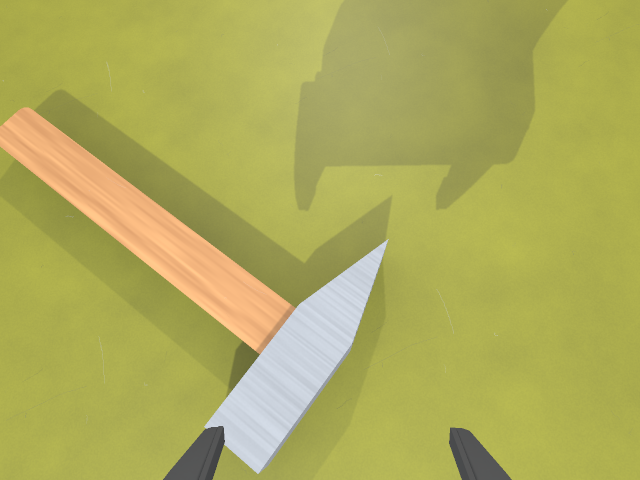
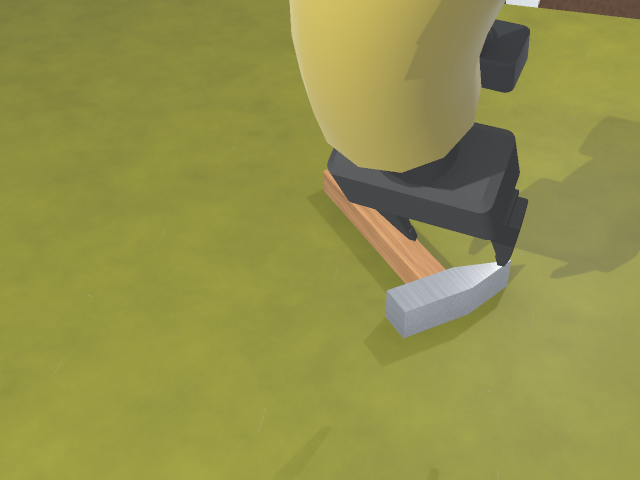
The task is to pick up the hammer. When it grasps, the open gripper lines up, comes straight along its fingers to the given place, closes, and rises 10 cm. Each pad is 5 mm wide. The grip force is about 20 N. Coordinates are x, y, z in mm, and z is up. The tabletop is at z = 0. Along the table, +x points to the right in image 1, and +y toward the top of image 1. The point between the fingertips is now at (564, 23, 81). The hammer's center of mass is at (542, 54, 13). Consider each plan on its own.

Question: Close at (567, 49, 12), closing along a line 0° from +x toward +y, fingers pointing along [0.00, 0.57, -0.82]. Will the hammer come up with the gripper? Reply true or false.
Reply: false

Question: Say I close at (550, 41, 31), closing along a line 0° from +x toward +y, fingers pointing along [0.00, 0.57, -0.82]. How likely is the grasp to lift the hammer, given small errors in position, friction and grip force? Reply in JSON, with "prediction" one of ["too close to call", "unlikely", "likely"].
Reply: {"prediction": "unlikely"}
